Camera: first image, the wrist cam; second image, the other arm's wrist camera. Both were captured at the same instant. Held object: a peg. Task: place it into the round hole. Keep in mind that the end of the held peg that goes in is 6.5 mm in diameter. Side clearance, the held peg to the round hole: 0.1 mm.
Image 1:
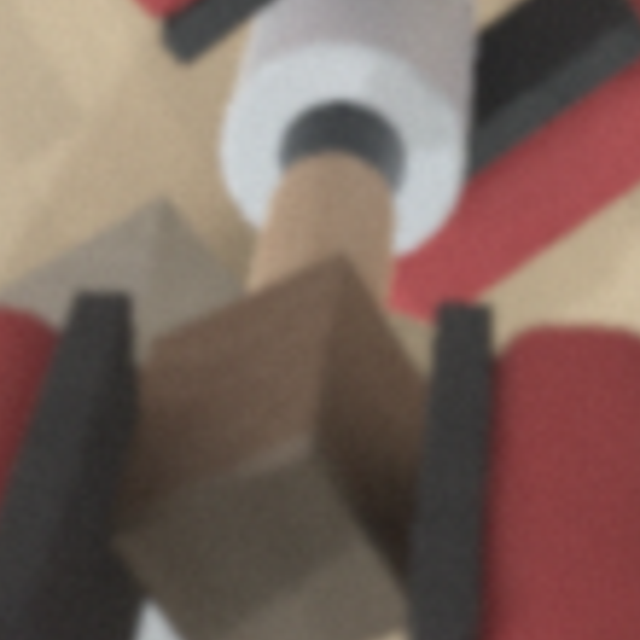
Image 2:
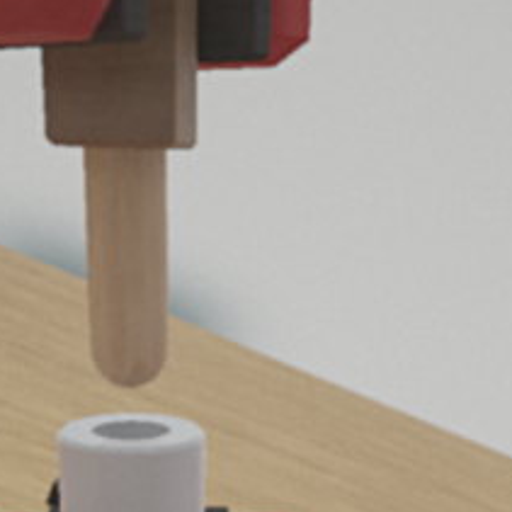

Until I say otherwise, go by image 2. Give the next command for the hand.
It's lined up and straight, so push it straight in.
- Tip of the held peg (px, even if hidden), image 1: (337, 191)
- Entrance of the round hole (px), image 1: (342, 160)
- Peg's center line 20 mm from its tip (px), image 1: (300, 395)
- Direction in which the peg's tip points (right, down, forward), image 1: [0.02, -0.56, 0.83]
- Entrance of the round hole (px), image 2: (131, 429)
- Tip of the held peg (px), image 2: (130, 386)
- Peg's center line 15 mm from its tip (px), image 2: (126, 194)
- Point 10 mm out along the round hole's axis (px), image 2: (128, 309)
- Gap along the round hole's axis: 3.7 mm
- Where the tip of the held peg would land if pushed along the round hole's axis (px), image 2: (131, 429)
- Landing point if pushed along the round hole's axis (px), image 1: (342, 160)
